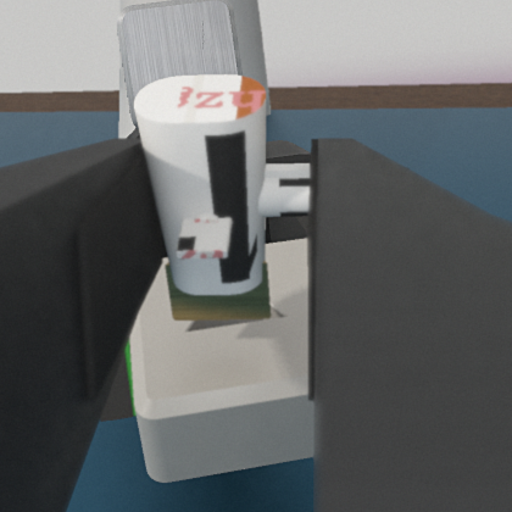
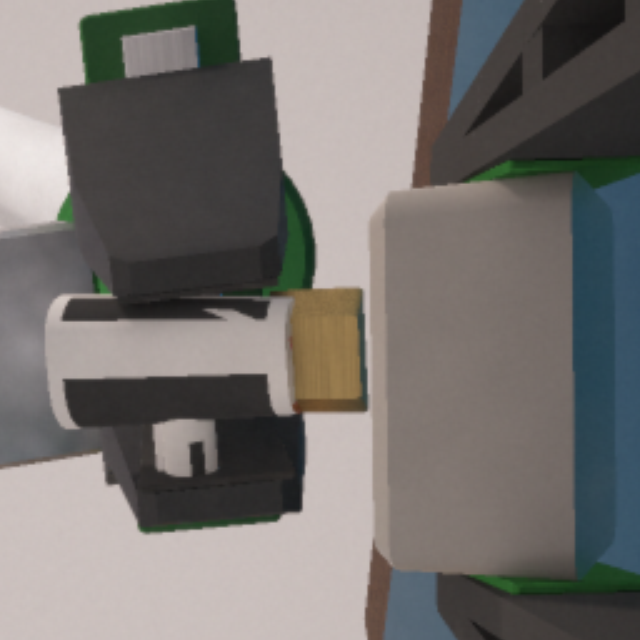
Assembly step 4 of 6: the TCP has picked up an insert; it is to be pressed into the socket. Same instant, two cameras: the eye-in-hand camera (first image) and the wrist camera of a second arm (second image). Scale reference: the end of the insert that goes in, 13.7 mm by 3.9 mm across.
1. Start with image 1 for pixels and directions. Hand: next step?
Swing the insert's tail end 5.2° toward the viewer, pivoting on its tip. Roll it 11.7° anticlockwise, as seen from its tail end. Shift the insert 2 mm to the right and 5 mm away from the viewer. Then guide it straight in.
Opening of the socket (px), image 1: (234, 312)
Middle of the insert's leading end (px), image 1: (223, 310)
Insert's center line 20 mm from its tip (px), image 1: (210, 193)
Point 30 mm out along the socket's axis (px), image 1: (222, 152)
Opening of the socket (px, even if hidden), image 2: (410, 371)
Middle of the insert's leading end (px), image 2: (362, 353)
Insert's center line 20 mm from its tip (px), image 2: (181, 358)
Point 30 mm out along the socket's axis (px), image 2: (137, 379)
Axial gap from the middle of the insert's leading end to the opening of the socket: 6 mm
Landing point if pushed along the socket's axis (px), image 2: (423, 351)
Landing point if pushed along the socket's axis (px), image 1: (226, 340)
